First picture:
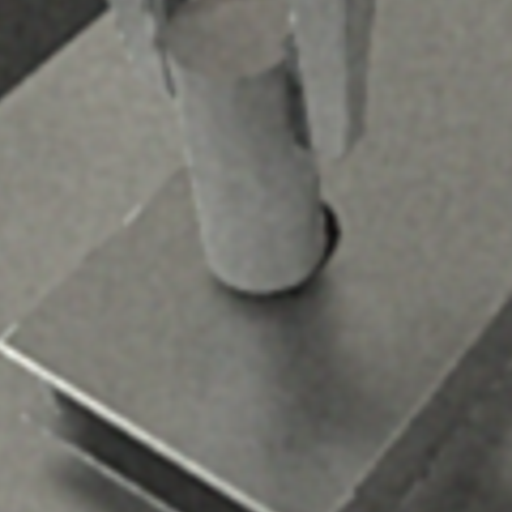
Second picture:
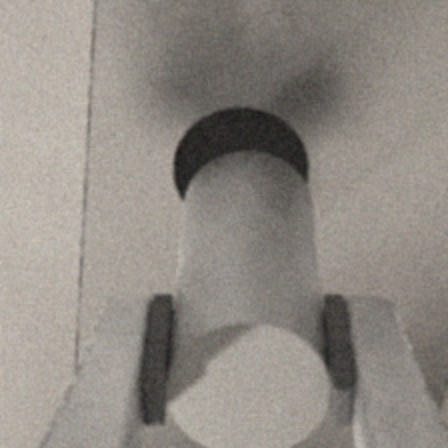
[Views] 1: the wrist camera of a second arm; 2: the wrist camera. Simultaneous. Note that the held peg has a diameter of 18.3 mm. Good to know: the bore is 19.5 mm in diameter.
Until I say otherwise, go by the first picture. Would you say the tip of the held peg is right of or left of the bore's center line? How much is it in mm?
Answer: left, 2 mm
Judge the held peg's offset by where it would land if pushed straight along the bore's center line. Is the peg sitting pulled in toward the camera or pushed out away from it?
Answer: Pulled in toward the camera, 4 mm.
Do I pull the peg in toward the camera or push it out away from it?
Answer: Push it out away from the camera, 4 mm.
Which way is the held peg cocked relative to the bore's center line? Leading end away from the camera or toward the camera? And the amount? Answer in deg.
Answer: 0.0°
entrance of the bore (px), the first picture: (277, 234)
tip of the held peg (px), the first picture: (265, 244)
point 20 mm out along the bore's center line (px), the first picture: (265, 146)
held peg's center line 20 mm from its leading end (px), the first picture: (252, 154)
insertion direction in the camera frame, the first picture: [0.03, 0.69, 0.72]
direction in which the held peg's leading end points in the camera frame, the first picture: [0.03, 0.69, 0.72]
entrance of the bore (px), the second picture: (240, 170)
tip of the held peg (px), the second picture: (248, 209)
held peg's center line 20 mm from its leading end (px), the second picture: (248, 281)
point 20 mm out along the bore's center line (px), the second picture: (240, 238)
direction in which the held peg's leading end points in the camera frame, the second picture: [0.00, -0.50, 0.87]
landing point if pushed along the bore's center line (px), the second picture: (248, 199)
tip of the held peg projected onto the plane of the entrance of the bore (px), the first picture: (267, 257)
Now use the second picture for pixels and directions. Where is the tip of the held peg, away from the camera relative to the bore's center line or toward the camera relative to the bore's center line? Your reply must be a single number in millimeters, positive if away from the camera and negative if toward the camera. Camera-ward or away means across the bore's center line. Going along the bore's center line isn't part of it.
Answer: 5
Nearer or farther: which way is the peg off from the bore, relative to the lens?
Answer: Farther
